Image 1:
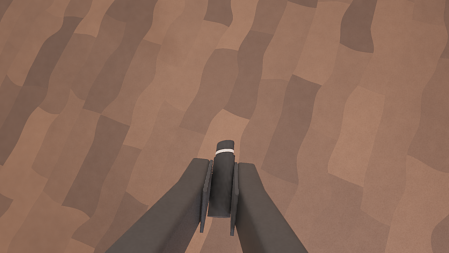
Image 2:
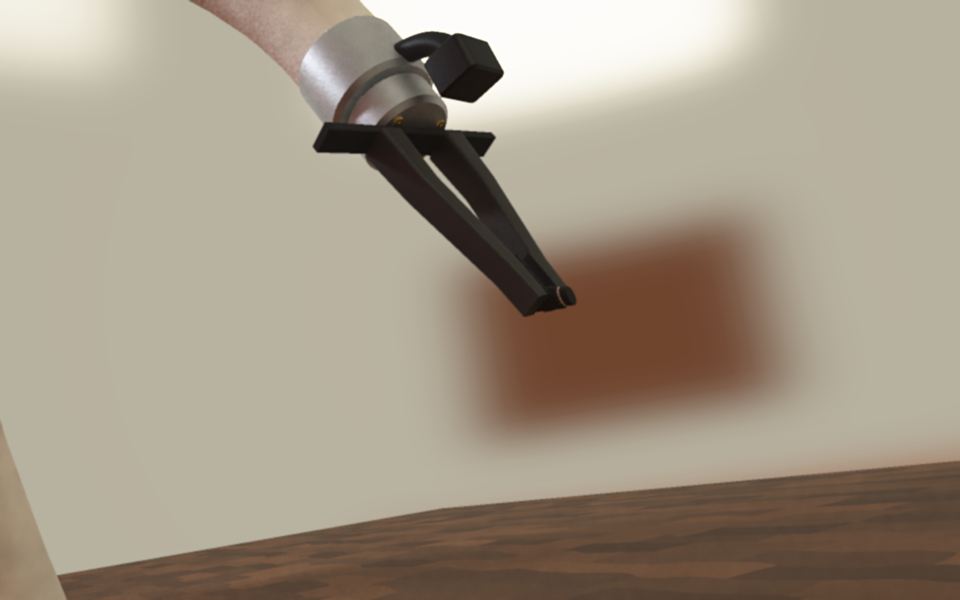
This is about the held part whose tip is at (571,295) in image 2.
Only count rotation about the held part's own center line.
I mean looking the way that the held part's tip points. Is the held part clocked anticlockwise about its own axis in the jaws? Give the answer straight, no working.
No

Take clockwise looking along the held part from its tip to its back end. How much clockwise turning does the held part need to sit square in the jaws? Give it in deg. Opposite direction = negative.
+32

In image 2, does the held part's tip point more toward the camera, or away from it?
Toward
